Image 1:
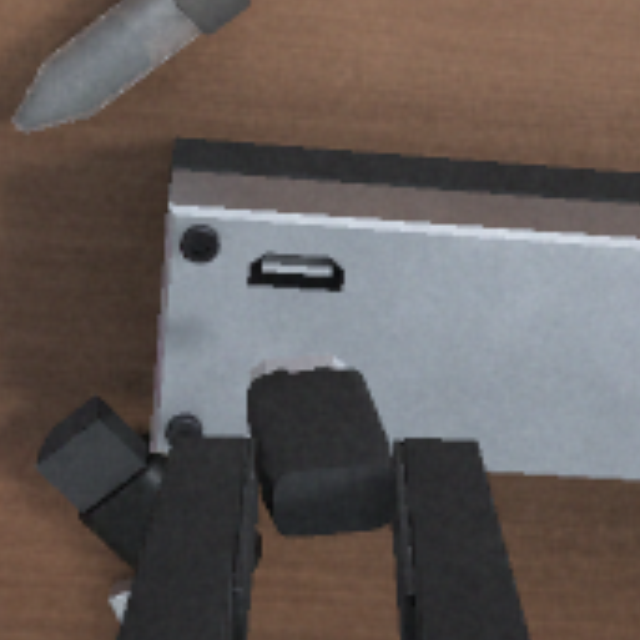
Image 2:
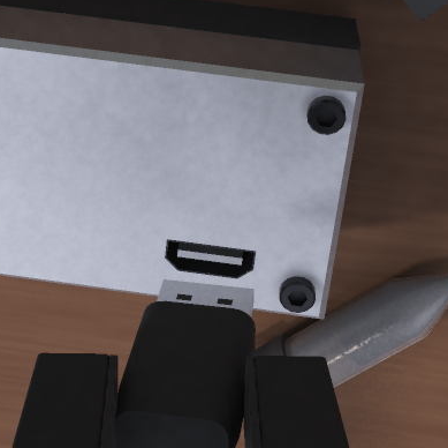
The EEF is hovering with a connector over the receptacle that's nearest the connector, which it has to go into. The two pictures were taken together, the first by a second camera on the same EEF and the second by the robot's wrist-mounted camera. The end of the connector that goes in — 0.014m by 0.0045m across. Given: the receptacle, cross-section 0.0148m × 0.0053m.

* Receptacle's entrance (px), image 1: (296, 271)
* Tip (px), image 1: (297, 369)
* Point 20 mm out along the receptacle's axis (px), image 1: (302, 334)
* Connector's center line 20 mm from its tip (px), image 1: (318, 445)
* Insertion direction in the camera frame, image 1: [-0.05, -0.28, 0.96]
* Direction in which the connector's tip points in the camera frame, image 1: [-0.15, -0.25, 0.96]
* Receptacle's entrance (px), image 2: (209, 260)
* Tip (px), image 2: (208, 295)
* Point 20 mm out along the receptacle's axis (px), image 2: (203, 329)
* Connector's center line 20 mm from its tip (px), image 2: (187, 380)
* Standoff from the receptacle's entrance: 19.7 mm
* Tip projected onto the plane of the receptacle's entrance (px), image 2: (214, 229)
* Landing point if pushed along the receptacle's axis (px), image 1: (291, 305)
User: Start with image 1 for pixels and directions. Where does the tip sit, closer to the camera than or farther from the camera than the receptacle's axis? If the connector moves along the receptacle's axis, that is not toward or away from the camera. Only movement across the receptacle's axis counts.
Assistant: Farther
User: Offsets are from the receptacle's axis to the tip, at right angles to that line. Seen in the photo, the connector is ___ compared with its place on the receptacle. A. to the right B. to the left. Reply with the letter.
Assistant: B
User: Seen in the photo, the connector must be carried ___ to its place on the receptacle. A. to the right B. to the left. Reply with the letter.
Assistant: A
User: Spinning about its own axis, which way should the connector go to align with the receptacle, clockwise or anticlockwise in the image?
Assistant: It should go clockwise.
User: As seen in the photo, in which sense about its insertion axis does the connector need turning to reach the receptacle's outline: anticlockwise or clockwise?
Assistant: clockwise
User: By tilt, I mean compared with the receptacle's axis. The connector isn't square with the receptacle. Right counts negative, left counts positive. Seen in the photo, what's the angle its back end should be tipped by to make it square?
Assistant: 6°
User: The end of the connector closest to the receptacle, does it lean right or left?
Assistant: It leans left.
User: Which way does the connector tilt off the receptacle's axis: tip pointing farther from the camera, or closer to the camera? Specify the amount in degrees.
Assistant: 1 deg farther
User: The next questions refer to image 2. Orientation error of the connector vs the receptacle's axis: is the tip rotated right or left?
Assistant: Right
